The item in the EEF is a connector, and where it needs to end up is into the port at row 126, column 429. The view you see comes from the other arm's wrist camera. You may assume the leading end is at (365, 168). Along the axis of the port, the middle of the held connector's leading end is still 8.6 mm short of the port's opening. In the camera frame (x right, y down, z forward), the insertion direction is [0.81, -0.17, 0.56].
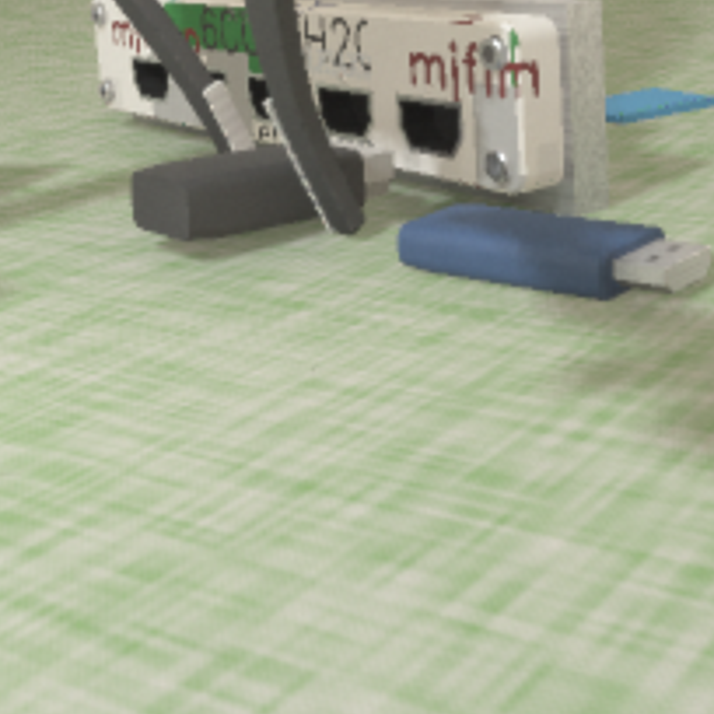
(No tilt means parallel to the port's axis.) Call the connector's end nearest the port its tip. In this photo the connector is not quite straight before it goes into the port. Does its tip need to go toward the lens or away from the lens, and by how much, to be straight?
Toward the lens, 4°
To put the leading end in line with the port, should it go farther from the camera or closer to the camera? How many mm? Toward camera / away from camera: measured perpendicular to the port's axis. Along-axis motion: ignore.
11.7 mm closer
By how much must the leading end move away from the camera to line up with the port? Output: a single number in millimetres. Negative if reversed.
-11.7
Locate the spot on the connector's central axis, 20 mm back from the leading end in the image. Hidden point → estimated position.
(284, 182)
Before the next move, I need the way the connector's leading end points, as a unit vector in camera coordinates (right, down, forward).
[0.78, -0.13, 0.61]
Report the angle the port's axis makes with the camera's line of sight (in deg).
52
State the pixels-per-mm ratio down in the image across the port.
5.2
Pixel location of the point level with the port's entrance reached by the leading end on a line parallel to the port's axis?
(400, 160)
